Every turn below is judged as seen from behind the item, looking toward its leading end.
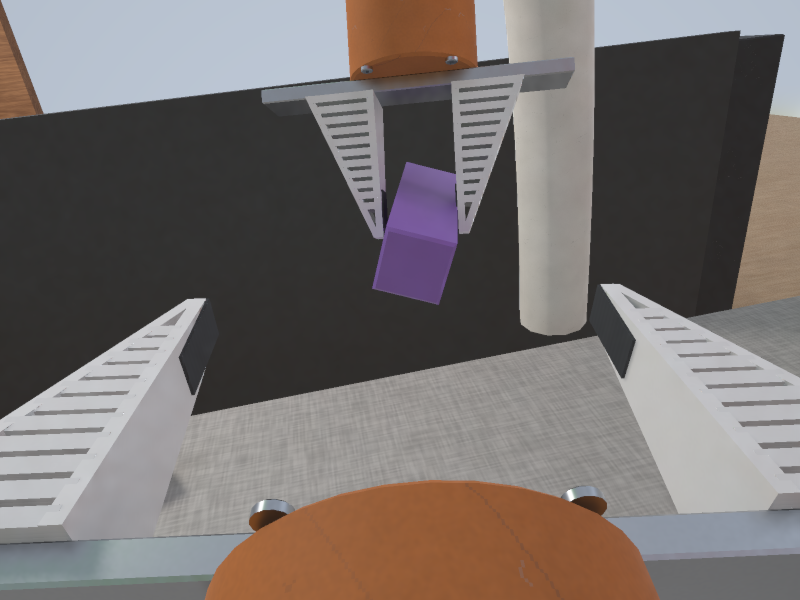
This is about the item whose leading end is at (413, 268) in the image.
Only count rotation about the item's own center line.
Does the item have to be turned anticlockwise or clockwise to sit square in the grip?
clockwise
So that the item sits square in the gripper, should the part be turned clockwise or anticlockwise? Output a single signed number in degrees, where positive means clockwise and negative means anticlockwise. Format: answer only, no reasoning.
19
